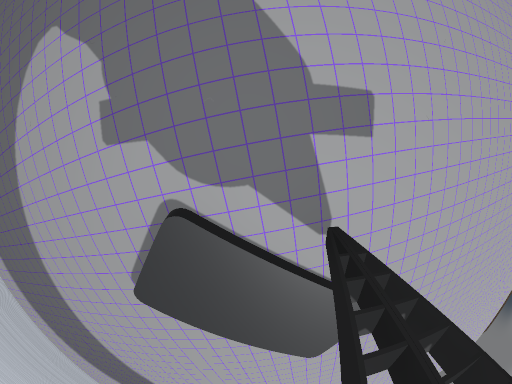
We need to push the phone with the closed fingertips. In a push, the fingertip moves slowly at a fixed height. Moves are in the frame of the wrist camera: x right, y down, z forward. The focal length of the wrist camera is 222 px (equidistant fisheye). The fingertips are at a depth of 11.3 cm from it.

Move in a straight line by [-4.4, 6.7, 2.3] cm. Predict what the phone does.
It slides along with almost no turn.
